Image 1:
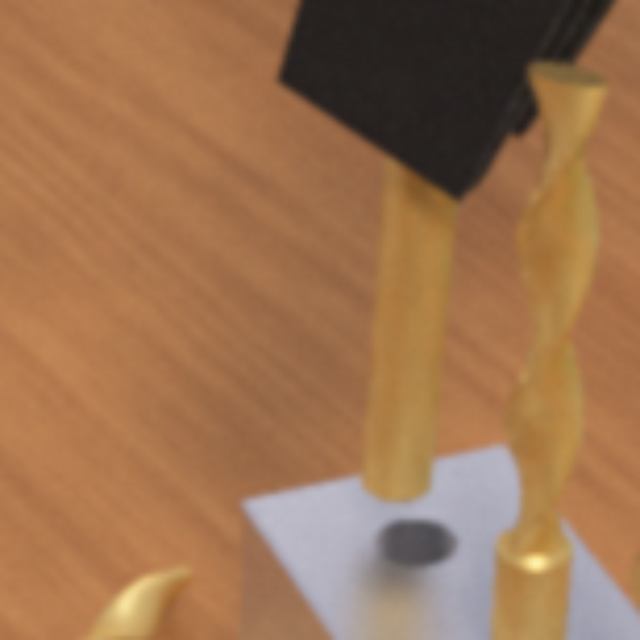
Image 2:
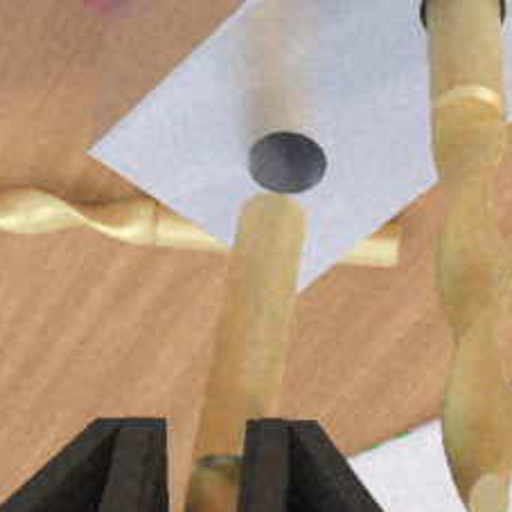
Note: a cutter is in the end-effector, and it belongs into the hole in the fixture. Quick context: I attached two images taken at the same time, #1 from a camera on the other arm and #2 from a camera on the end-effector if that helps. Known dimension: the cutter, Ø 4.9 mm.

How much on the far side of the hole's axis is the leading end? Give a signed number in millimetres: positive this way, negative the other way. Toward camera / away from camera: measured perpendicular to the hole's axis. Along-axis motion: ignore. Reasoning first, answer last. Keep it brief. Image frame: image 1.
Image 1: leading end at [395, 489], hole at [415, 542]
Image 2: leading end at [273, 214], hole at [286, 163]
Let g be the gap along the axis, d the offset away from image 1's camera, and s the offset to the right in image 1
s ≈ -1.5 mm
In image 1 it looks 3.5 mm out along the axis: 0.82 g + 0.57 d = 3.5
In image 2 it looks -0.8 mm across the axis (right is positive): -0.9 d - 0.43 s = -0.8
Solving: g = 3.2 mm, d = 1.6 mm
Answer: 1.6

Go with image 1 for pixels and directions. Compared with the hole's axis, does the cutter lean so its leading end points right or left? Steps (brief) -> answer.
Leading end at [395, 489]
20 mm back along its center line: [418, 216]
If it were straight, that would be at [406, 227]
The difference has a component of 12.0 px right
At about 15.6 px/mm, that's 12.0 / 15.6 = 0.8 mm
Its rear end leans asin(0.8 / 20) = 2° that way, so its leading end points left
Answer: left
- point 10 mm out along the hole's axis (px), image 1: [421, 417]
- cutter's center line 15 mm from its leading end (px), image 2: [247, 363]
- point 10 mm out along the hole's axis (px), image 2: [283, 258]
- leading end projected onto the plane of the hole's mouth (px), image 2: [274, 185]
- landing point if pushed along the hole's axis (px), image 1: [393, 528]
